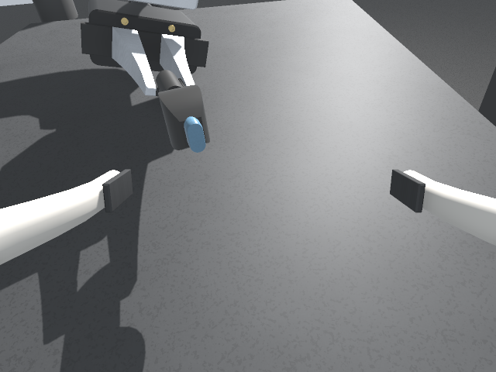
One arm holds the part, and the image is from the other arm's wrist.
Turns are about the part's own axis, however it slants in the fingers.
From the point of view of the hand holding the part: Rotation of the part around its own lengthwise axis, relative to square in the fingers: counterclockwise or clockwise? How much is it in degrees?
Clockwise, 17.7°
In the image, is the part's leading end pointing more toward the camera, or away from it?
Toward
